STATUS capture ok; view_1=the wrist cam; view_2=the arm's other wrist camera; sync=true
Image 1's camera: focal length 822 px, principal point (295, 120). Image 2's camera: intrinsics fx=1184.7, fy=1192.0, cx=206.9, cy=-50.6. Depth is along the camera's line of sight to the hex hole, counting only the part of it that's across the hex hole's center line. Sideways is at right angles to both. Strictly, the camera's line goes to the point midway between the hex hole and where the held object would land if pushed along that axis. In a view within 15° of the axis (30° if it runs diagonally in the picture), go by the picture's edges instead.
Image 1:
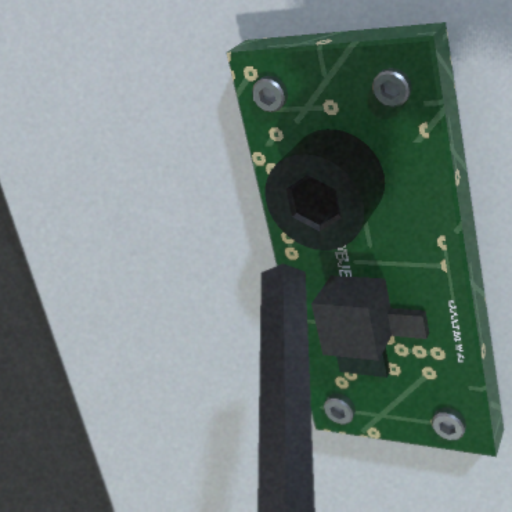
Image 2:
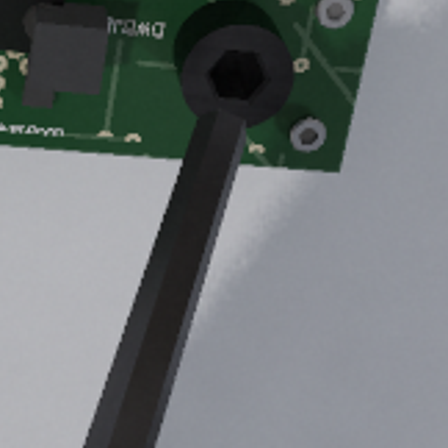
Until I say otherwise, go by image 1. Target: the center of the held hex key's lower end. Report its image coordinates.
(283, 278)
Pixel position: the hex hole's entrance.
(313, 203)
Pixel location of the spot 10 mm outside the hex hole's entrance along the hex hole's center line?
(277, 246)
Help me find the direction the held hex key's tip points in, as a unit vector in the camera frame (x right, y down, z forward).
[-0.02, -0.61, 0.79]
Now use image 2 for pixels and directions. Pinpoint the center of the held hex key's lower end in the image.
(223, 125)
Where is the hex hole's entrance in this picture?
(238, 78)
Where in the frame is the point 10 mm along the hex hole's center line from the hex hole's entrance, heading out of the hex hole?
(254, 120)
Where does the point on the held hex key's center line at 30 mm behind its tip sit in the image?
(139, 386)
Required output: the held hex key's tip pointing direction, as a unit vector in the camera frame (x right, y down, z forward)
[0.24, -0.59, 0.77]
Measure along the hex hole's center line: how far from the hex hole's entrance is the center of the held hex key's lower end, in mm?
11.0 mm
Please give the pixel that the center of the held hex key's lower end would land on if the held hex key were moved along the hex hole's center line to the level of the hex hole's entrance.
(207, 78)
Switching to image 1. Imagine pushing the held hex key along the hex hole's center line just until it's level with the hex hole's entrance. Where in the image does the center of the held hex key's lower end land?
(321, 228)
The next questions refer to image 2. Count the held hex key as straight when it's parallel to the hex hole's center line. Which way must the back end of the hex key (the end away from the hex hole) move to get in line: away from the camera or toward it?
Toward it
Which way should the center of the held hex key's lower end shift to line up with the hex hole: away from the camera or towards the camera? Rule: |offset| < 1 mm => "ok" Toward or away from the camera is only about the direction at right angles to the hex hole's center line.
Away
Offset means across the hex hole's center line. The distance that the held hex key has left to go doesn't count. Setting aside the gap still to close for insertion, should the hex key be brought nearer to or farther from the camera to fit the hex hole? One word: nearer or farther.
farther
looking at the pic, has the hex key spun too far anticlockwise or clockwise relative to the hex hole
clockwise
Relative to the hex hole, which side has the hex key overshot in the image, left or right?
Left
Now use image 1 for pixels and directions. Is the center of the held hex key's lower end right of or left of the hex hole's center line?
Right
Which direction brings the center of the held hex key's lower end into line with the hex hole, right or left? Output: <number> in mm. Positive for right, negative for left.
-2.7
